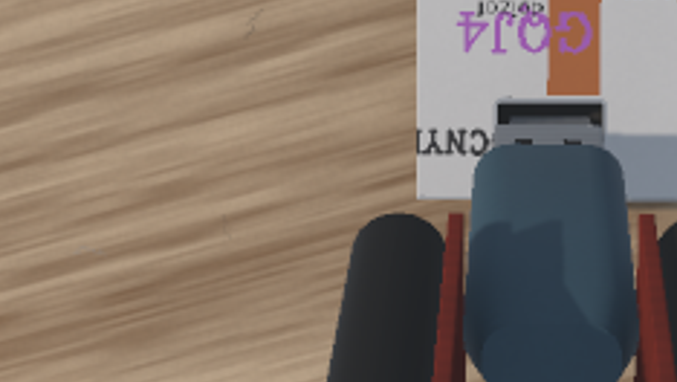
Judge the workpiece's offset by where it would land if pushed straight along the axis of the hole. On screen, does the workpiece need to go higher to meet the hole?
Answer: Yes

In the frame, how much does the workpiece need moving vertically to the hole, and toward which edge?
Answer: 1.6 mm, toward the top edge

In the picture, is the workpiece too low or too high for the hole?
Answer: It's too low in the picture.

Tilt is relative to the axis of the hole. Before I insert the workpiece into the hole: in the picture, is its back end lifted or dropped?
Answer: Dropped
